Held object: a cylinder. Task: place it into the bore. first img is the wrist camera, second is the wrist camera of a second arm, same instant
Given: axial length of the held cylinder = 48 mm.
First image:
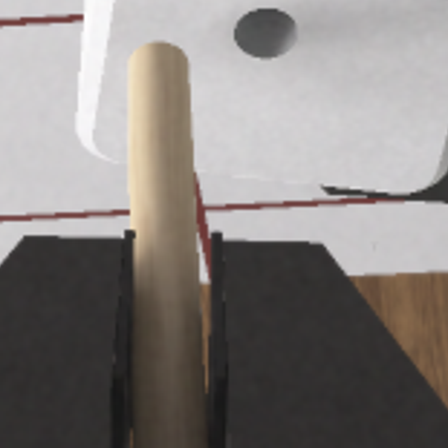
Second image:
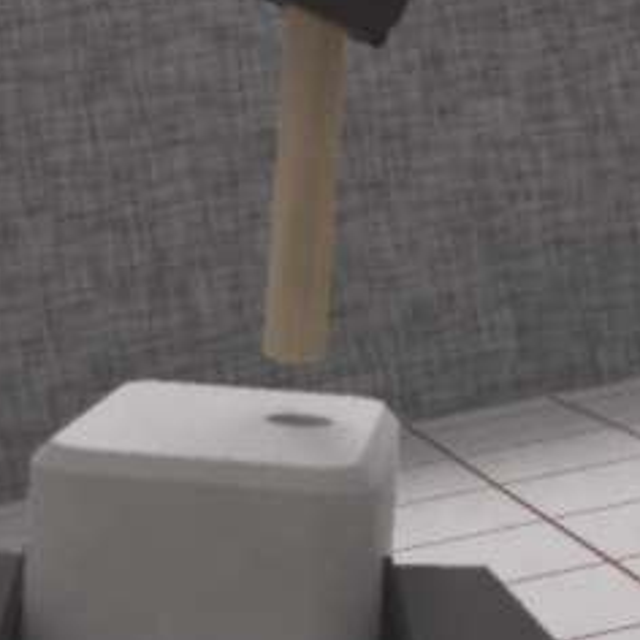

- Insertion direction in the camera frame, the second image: [-0.06, 1.00, 0.03]
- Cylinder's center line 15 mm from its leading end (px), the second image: (306, 171)
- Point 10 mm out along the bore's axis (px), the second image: (306, 288)
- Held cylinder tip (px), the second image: (293, 357)
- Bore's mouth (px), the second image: (299, 420)
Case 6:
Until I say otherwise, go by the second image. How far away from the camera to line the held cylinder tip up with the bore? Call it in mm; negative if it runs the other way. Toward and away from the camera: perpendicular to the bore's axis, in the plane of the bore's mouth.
-9
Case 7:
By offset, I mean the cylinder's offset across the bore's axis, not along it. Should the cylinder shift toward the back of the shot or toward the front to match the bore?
Toward the front
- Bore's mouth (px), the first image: (266, 33)
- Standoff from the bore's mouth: 3 mm
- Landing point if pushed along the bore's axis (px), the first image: (159, 36)
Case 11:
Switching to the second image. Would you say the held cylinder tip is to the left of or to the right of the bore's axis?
Left
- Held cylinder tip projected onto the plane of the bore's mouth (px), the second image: (291, 400)
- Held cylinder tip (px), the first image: (158, 63)
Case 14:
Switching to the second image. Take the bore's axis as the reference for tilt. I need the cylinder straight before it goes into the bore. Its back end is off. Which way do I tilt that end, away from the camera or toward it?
Away from the camera.
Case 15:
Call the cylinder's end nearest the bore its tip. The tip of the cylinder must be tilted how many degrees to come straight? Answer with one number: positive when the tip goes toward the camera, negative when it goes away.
+2°
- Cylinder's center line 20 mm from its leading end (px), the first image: (163, 234)
